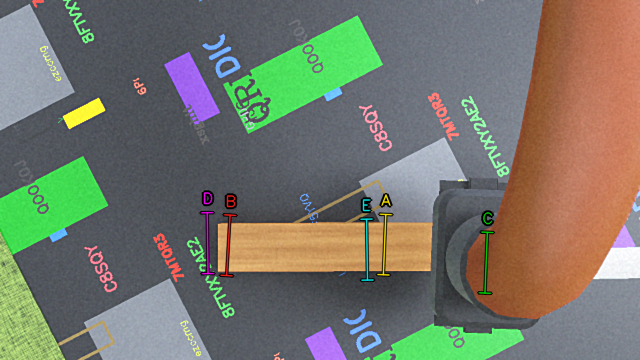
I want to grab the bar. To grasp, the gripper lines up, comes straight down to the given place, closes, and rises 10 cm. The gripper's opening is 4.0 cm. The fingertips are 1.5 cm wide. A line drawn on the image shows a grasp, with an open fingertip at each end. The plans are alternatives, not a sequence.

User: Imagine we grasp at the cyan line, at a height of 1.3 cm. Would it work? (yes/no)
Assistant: yes

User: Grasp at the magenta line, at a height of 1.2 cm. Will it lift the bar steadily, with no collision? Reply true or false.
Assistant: true

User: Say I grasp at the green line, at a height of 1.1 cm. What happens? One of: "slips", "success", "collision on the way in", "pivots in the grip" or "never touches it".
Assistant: never touches it
